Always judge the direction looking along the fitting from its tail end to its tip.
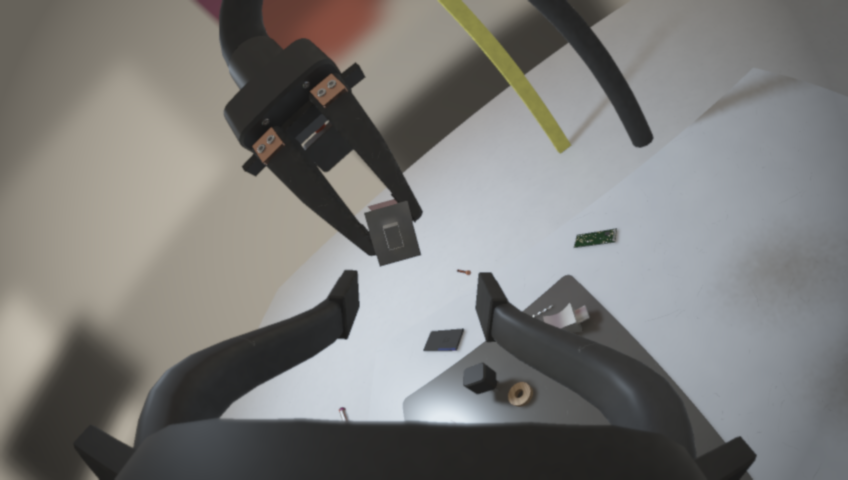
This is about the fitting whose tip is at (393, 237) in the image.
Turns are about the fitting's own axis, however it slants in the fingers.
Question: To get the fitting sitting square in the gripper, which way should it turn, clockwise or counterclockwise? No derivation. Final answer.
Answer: Clockwise
